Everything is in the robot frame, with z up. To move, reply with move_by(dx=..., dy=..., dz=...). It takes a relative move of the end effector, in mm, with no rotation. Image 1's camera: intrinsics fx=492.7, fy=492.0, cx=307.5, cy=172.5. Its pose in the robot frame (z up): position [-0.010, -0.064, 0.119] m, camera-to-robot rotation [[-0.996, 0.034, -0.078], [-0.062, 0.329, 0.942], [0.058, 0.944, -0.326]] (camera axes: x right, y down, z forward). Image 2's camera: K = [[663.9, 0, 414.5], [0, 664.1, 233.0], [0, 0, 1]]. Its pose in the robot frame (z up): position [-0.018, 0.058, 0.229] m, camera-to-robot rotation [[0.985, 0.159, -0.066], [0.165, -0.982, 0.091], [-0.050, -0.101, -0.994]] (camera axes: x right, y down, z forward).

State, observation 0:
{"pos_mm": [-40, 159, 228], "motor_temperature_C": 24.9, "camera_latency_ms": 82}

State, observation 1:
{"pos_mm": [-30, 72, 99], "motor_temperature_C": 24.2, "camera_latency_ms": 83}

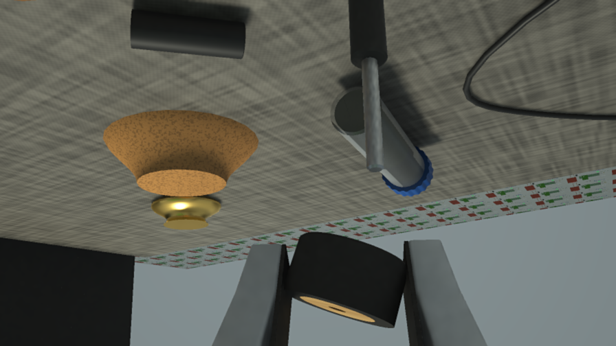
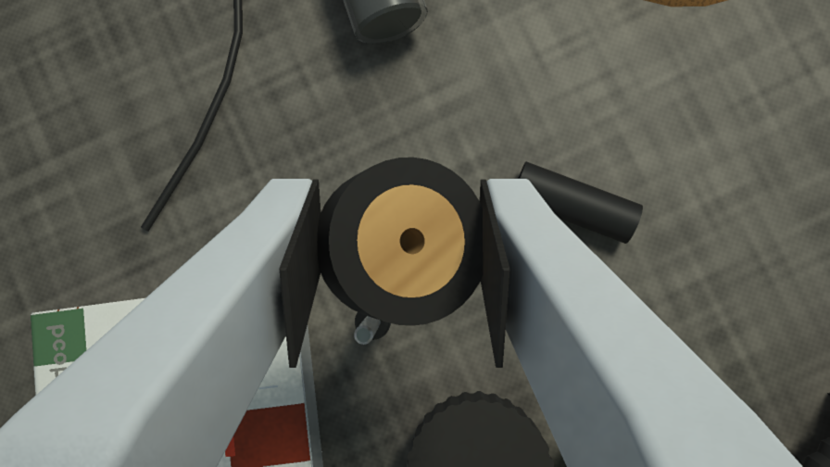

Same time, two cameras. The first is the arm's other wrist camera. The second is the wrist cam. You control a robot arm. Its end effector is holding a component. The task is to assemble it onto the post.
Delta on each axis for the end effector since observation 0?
[10, -87, -129]
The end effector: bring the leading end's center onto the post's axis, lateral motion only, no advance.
move_by(dx=-3, dy=-21, dz=-1)
